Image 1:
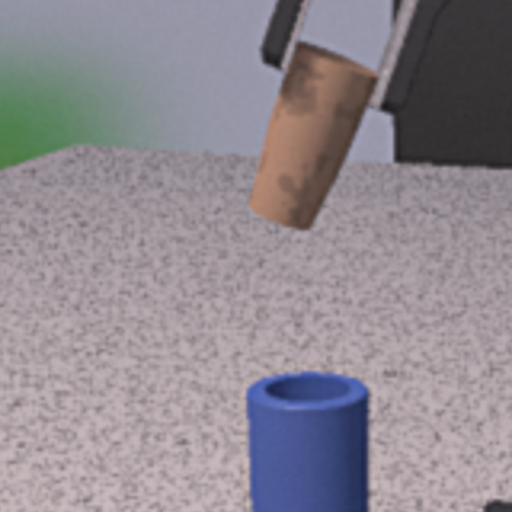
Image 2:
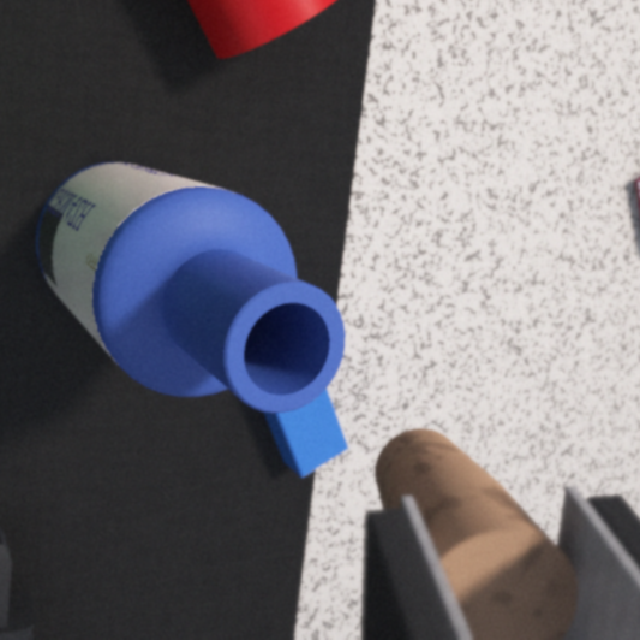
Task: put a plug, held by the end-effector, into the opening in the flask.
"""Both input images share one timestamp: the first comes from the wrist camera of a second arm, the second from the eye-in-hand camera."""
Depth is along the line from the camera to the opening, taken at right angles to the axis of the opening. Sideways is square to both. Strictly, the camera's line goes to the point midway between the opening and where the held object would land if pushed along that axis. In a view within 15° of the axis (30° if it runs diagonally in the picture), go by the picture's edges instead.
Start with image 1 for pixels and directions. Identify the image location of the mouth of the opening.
[308, 388]
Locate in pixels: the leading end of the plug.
[280, 216]
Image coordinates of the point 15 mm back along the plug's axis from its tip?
[309, 137]
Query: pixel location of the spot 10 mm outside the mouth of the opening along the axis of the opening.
[306, 334]
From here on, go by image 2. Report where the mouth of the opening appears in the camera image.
[287, 349]
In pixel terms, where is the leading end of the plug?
[417, 469]
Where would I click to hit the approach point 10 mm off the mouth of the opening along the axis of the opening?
[318, 368]
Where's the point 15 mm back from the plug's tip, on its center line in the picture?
[452, 526]
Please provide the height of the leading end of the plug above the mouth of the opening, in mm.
29.3 mm
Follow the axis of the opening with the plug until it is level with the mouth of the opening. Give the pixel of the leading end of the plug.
[311, 394]
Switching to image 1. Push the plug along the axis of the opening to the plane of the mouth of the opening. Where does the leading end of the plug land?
[285, 375]
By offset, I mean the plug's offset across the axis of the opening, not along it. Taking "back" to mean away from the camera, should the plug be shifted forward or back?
forward
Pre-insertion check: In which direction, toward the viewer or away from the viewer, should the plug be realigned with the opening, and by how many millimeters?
Toward the viewer, 8.5 mm
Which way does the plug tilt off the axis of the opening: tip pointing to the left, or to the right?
Left
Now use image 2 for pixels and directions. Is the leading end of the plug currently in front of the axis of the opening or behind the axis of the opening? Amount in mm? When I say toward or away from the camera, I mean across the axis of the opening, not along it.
Behind, 8.5 mm
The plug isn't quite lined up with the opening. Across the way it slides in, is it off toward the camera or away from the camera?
away
